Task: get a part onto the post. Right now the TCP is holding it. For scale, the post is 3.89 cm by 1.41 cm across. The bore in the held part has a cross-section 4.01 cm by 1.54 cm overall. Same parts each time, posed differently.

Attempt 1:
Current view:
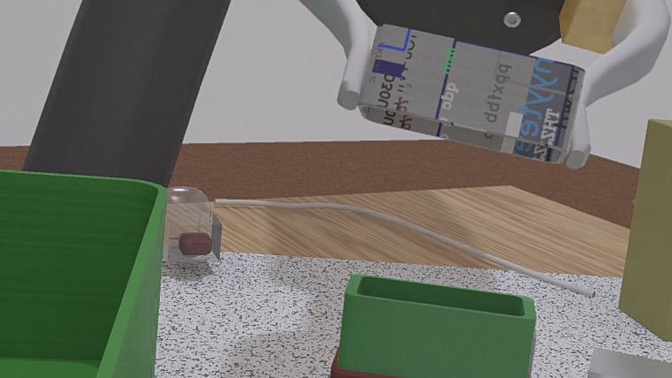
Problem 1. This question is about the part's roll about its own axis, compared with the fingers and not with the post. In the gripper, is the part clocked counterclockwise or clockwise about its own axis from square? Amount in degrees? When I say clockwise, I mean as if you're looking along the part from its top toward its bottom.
9.6° clockwise
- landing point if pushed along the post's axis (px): [440, 295]

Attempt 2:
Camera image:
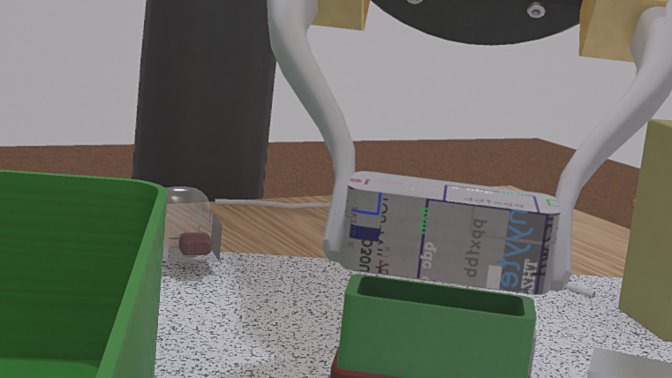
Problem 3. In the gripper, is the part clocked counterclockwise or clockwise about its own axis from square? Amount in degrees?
0.0°
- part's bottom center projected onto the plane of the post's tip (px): [440, 295]

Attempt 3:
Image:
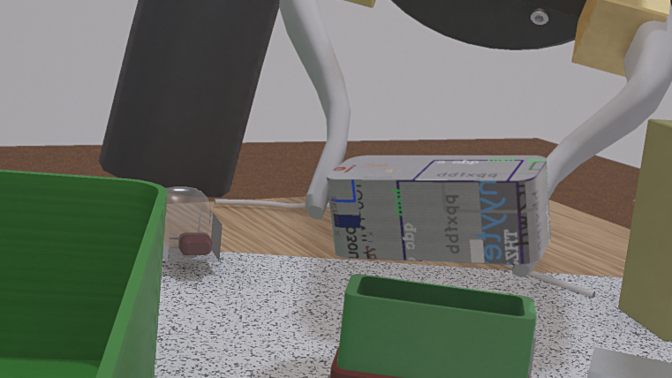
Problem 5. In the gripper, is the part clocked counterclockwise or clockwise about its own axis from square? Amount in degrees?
13.2° clockwise
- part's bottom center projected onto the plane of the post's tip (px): [435, 299]

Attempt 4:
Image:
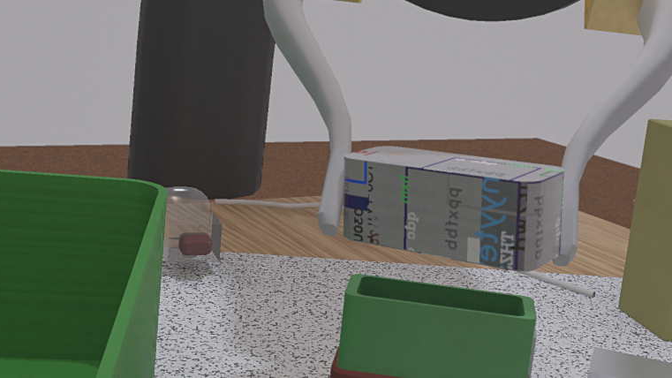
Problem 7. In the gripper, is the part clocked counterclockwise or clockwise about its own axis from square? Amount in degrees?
27.0° clockwise
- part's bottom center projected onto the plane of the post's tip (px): [441, 306]

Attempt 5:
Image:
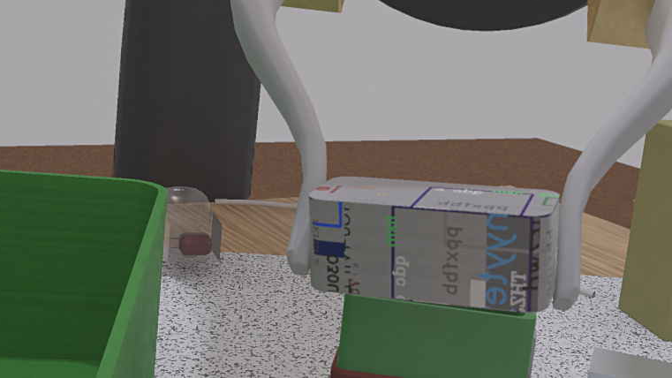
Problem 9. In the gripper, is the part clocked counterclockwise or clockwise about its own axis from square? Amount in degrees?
11.2° clockwise
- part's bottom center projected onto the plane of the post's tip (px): [426, 341]

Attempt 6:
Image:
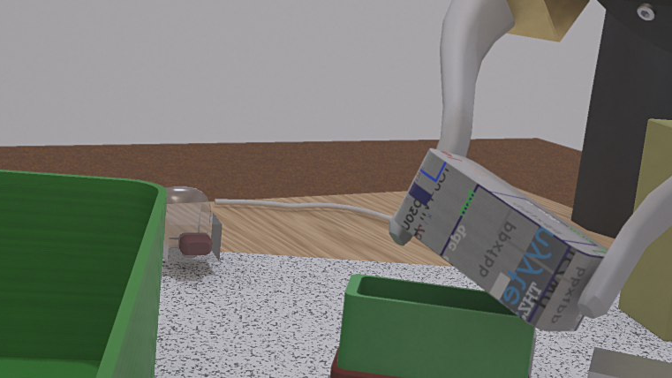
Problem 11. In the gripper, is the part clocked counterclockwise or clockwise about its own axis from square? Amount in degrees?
1.6° counterclockwise
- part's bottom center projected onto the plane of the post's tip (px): [477, 305]

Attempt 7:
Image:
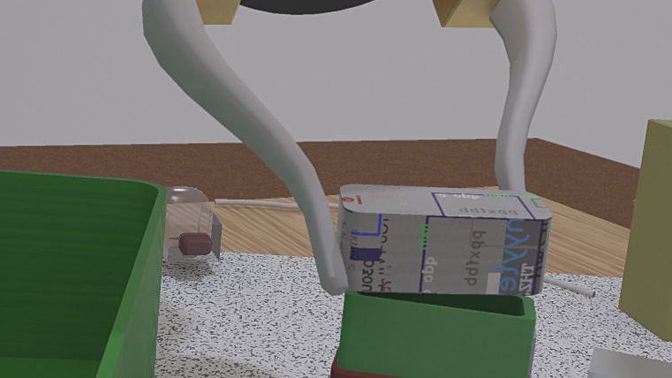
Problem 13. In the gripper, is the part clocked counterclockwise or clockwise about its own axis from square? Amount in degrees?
18.7° clockwise
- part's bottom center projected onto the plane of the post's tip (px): [435, 290]

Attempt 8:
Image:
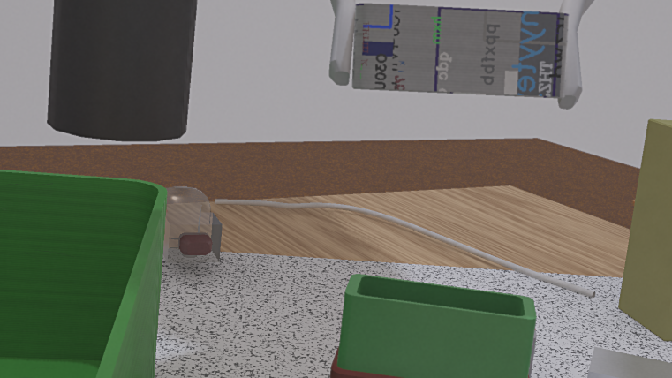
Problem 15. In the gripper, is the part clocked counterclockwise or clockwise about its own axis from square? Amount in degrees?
0.4° clockwise
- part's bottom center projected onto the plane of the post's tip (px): [431, 287]
